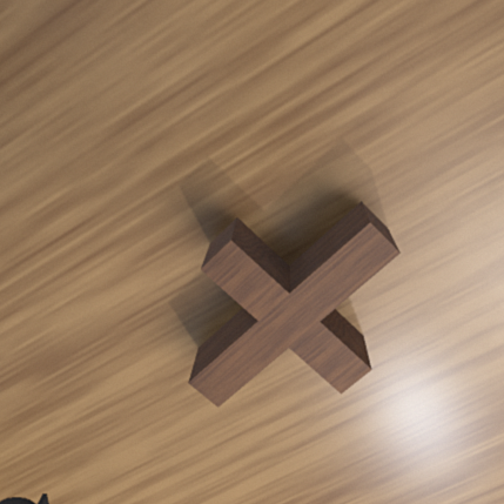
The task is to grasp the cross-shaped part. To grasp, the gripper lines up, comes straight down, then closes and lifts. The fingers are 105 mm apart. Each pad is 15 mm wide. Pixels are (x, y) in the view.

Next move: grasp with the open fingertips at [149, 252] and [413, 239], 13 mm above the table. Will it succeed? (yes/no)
yes
